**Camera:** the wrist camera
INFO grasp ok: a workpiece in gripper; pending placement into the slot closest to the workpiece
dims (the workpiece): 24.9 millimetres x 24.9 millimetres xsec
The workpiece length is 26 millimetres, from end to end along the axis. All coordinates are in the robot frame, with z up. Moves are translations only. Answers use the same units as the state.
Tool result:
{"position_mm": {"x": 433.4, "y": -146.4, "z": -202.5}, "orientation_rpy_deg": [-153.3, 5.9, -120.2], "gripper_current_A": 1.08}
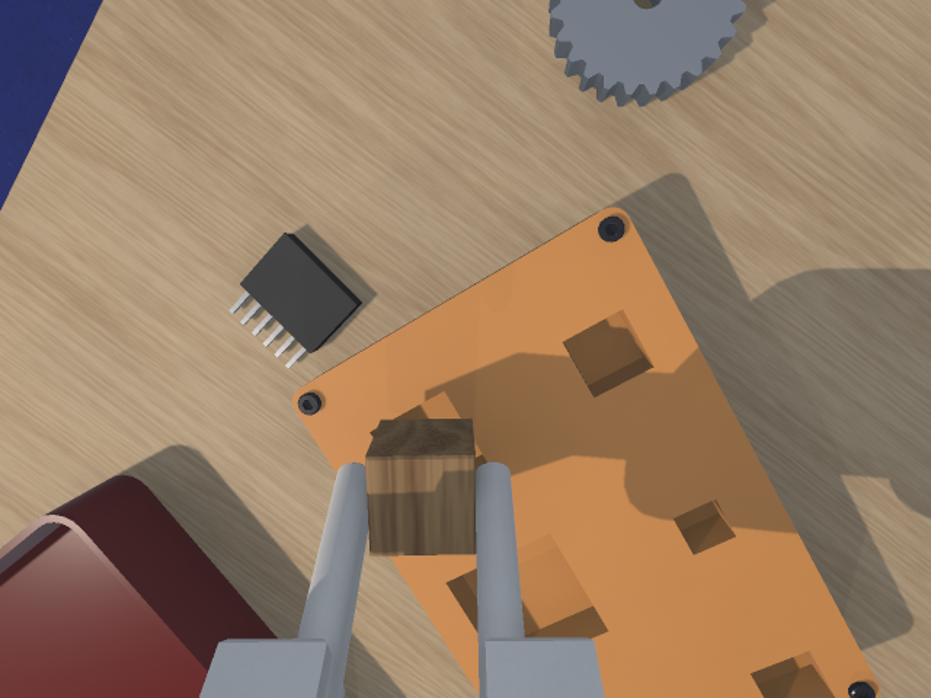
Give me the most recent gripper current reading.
1.08 A
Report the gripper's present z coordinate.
-202.5 mm
